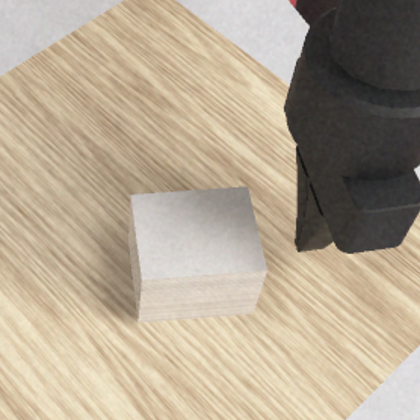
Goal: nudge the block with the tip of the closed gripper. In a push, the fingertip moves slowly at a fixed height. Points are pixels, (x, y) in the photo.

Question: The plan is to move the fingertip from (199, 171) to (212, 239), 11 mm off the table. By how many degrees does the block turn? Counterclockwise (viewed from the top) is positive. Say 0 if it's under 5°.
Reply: -15
